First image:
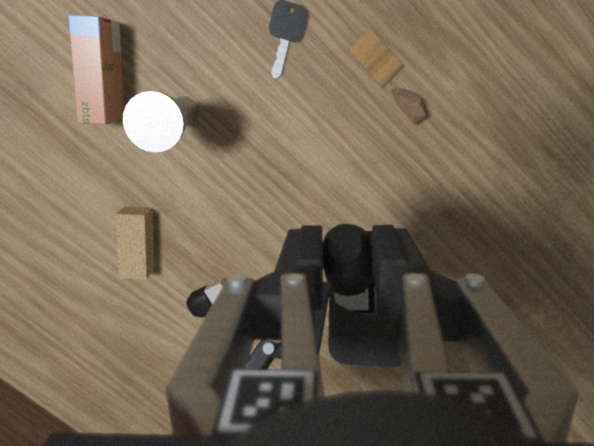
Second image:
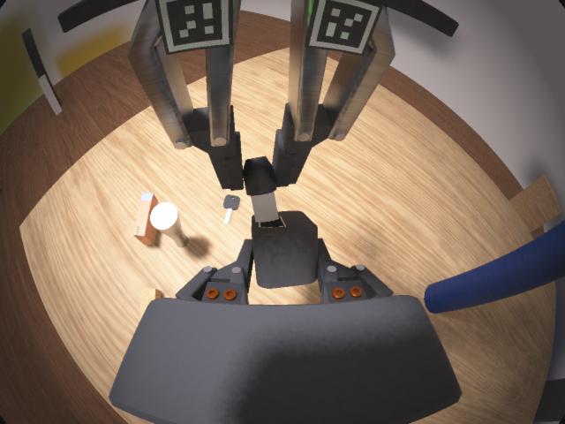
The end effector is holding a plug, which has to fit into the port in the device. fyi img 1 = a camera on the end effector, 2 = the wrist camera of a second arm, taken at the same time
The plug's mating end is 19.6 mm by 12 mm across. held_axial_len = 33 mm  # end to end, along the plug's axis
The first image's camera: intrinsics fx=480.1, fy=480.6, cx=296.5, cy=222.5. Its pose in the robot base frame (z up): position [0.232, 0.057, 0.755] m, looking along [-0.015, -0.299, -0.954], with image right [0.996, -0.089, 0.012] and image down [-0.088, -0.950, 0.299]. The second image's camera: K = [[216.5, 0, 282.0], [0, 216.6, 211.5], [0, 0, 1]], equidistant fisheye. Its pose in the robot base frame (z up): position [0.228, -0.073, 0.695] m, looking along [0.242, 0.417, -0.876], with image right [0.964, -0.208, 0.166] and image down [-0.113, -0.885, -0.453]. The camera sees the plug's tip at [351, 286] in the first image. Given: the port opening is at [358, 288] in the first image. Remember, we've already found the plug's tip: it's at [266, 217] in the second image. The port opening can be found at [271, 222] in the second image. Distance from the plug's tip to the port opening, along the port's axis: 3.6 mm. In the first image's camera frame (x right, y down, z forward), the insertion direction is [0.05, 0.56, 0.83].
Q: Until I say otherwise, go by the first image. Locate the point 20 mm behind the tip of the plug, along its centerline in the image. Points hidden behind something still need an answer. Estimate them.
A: [347, 261]
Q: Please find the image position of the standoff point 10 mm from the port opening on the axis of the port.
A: [359, 276]
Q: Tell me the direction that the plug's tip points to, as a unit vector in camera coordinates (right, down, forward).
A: [0.17, 0.55, 0.82]
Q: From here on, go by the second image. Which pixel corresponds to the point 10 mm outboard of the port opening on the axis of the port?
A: [270, 205]
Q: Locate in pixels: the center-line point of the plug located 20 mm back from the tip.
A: [259, 181]
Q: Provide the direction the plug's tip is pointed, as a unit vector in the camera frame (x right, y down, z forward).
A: [0.16, 0.96, 0.24]
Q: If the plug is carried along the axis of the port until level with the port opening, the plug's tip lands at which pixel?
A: [266, 223]
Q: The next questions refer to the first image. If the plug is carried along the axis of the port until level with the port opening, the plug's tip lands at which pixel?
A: [351, 290]
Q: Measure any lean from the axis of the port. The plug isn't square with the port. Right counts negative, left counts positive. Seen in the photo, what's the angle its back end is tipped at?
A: 6°
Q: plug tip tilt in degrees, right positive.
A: 6
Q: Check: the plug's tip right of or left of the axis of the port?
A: Left
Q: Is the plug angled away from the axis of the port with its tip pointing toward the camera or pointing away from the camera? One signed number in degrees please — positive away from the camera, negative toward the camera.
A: 1
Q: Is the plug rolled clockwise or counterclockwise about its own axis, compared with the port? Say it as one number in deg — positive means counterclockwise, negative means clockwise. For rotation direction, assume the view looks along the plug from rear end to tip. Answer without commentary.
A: 0
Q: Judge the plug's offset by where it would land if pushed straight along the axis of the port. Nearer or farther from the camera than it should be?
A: nearer
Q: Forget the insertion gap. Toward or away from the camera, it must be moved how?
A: Away from the camera
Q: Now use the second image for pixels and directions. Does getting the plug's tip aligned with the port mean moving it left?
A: No
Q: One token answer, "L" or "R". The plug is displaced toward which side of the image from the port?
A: L
